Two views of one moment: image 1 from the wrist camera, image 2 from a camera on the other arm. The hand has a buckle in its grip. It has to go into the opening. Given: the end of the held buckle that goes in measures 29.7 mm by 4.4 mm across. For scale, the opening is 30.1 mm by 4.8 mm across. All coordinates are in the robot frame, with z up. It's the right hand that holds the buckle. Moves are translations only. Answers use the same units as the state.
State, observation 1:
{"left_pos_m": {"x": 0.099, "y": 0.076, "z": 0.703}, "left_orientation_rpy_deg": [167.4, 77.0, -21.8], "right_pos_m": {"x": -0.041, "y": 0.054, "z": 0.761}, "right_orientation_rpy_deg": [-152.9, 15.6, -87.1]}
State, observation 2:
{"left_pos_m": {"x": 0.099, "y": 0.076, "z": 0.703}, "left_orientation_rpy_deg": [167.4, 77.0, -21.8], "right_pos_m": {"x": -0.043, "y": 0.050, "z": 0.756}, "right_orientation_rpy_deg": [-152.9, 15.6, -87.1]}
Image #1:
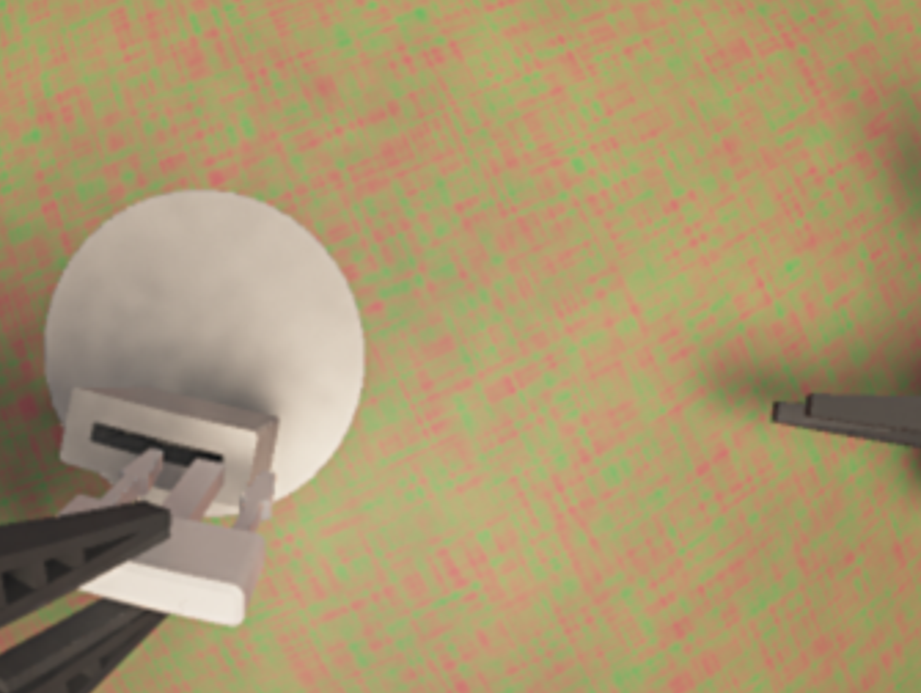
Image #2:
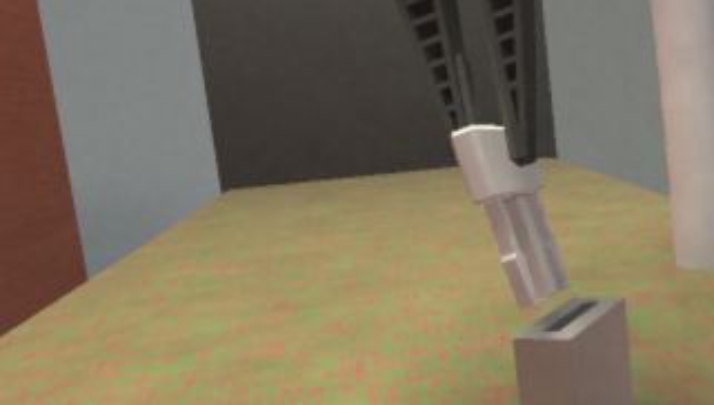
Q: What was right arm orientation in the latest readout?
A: [-152.9, 15.6, -87.1]
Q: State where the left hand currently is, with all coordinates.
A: {"x": 0.099, "y": 0.076, "z": 0.703}
